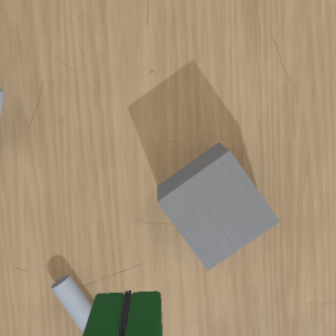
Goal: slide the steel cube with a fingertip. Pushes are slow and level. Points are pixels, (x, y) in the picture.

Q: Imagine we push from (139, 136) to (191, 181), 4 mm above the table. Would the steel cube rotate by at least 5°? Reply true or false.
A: false
